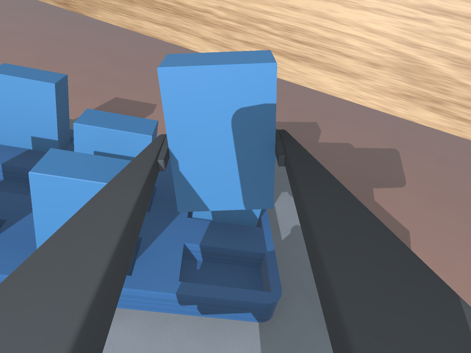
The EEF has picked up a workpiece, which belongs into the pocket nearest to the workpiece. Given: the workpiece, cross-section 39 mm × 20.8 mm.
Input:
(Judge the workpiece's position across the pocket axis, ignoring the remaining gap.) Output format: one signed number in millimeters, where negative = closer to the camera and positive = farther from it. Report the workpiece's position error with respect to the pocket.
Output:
-5
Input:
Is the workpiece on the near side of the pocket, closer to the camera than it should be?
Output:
Yes
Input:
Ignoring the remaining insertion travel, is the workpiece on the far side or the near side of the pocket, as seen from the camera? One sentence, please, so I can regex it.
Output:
It is on the near side.
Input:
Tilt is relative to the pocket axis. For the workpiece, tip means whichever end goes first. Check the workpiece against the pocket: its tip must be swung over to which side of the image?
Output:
Left
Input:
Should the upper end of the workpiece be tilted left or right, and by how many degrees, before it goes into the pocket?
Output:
Right, 13 degrees
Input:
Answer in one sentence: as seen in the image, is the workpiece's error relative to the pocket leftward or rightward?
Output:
Its error is leftward.
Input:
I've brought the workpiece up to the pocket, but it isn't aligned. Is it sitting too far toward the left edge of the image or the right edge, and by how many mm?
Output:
The left edge, 8 mm
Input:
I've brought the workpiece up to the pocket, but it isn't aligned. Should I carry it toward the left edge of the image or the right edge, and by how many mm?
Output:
The right edge, 8 mm
